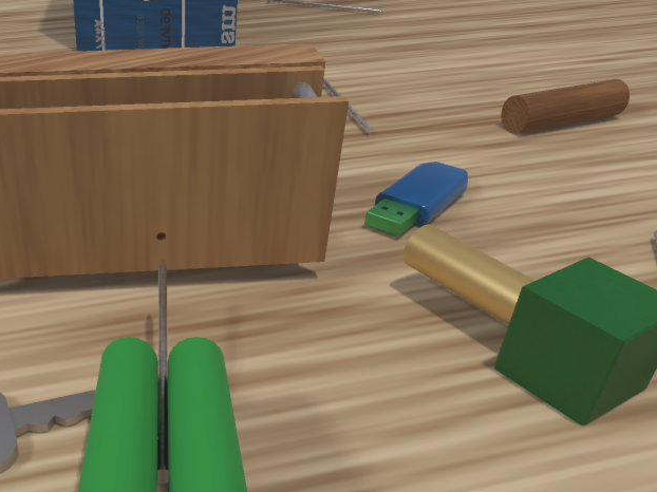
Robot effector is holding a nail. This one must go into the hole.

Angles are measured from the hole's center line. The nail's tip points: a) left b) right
b
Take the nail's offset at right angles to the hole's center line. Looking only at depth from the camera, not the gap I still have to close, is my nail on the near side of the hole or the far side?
It's on the near side.
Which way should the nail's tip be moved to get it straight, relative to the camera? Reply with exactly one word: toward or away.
away
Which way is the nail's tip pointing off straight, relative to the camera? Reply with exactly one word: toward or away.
toward
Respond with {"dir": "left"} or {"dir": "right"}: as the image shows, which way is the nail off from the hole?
{"dir": "left"}
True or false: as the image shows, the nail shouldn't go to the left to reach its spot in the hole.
True
